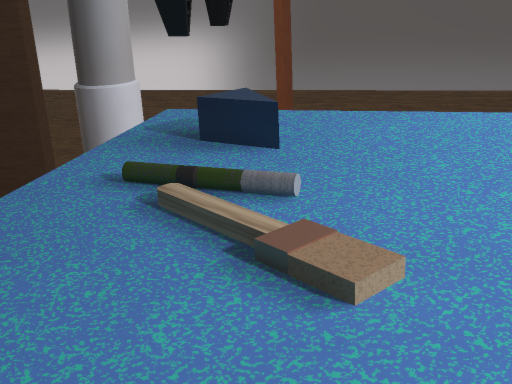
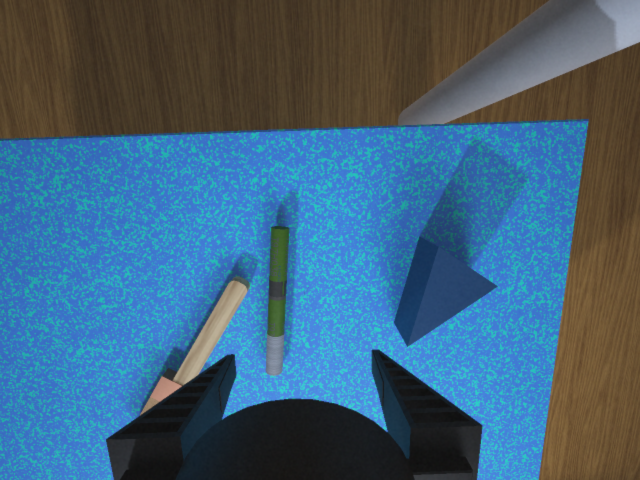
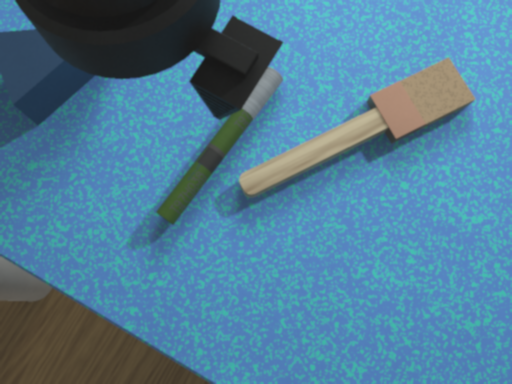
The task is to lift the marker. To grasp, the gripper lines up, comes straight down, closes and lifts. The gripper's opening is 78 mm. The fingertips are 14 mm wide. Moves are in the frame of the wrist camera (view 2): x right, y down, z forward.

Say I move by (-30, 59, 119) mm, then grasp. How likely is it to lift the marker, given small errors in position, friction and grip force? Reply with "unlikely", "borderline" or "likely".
borderline

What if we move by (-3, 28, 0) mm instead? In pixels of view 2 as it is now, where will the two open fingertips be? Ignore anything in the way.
(230, 413) and (366, 408)

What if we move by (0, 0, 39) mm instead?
(251, 341) and (361, 338)
